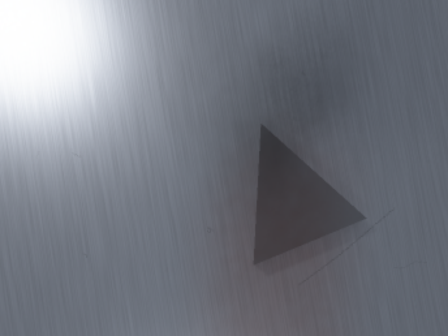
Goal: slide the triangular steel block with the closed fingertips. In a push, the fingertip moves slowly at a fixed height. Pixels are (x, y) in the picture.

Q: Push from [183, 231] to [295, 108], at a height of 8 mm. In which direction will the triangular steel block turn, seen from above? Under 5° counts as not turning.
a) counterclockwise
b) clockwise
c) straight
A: b
